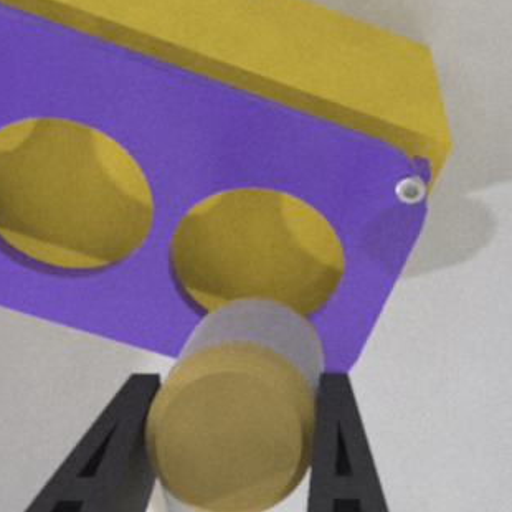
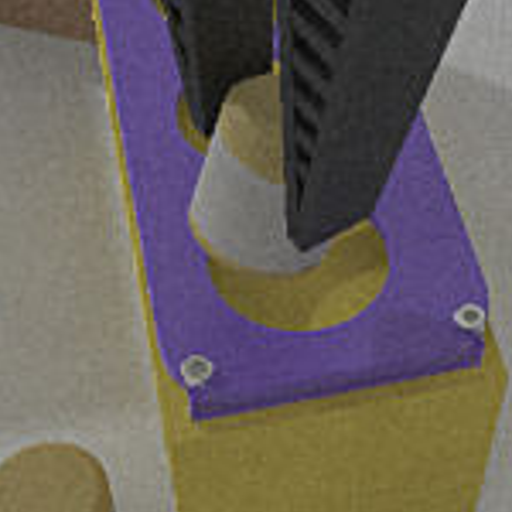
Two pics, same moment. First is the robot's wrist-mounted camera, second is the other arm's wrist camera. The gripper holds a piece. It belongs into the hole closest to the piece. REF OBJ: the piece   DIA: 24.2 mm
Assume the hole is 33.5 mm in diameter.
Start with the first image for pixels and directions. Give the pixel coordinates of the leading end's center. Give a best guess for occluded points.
(256, 359)
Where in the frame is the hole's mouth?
(256, 265)
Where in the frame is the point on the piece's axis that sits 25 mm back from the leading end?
(232, 433)
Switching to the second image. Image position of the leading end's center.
(255, 236)
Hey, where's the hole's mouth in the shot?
(299, 254)
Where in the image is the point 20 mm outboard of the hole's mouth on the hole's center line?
(299, 183)
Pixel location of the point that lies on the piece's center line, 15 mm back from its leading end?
(280, 171)
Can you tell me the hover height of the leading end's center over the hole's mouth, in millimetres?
14 mm
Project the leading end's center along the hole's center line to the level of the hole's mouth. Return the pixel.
(257, 284)
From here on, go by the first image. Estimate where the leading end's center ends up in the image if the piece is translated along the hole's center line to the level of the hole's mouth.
(266, 308)
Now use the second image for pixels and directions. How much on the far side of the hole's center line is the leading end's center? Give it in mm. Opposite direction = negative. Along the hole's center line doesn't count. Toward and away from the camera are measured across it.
-7
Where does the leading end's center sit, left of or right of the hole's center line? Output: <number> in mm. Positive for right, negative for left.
-8
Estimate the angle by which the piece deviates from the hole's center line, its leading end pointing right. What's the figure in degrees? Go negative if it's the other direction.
-16.4
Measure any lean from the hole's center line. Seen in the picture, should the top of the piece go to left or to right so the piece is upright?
left
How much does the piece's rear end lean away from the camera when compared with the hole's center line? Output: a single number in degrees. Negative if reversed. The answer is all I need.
9.4
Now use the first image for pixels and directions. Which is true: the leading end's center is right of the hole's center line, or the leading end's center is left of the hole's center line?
Right
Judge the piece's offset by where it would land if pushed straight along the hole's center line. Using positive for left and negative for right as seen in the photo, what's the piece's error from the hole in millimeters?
-4 mm
